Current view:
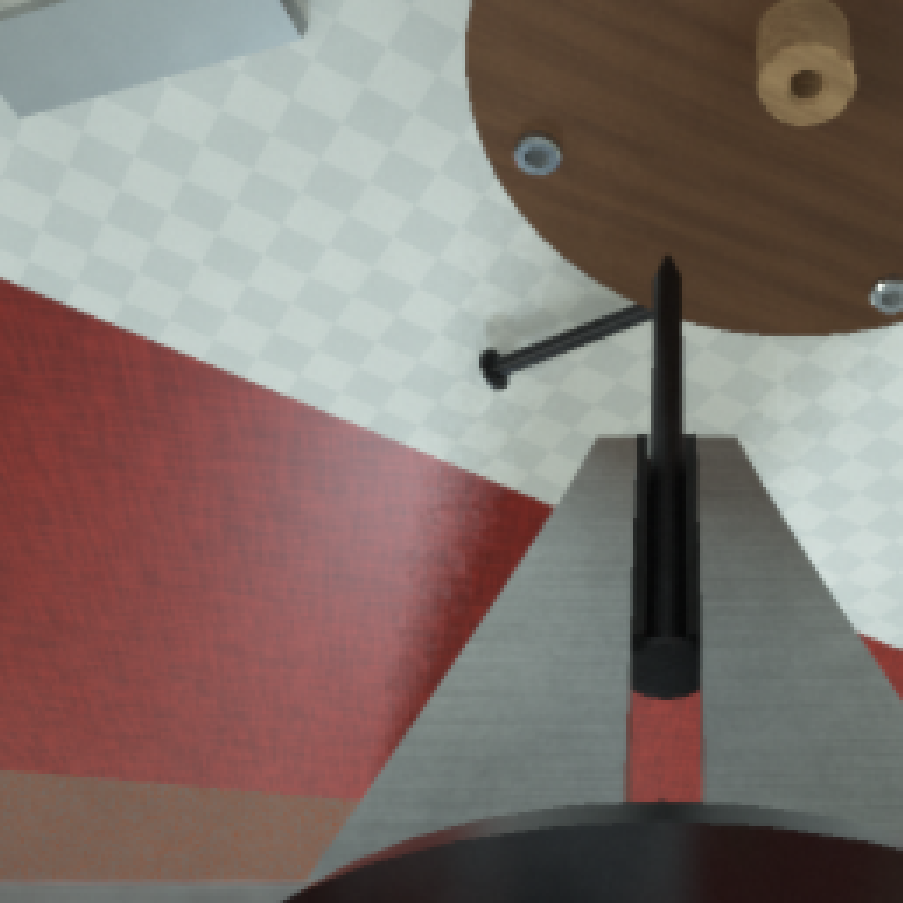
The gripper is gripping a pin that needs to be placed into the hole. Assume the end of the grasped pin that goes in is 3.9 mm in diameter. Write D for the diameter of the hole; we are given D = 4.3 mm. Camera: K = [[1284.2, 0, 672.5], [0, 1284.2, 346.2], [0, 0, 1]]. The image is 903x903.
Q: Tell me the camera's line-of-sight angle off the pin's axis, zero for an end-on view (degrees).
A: 35 degrees
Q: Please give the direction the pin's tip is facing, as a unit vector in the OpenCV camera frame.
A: [0.00, -0.64, 0.77]
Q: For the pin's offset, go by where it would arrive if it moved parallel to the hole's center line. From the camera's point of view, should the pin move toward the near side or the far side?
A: Toward the near side.
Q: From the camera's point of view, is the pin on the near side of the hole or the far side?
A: The far side.
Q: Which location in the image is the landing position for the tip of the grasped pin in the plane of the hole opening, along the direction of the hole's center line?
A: [669, 228]
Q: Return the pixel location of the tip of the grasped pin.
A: [668, 254]
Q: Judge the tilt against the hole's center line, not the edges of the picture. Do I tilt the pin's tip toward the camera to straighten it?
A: Yes.
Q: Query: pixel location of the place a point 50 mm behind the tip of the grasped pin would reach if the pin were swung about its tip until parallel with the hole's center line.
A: [656, 555]
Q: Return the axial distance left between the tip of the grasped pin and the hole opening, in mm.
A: 5.5 mm
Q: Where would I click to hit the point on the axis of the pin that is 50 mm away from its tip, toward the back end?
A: [667, 525]
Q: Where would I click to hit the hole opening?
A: [807, 87]
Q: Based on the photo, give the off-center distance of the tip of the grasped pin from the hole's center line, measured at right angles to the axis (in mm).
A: 29.4 mm
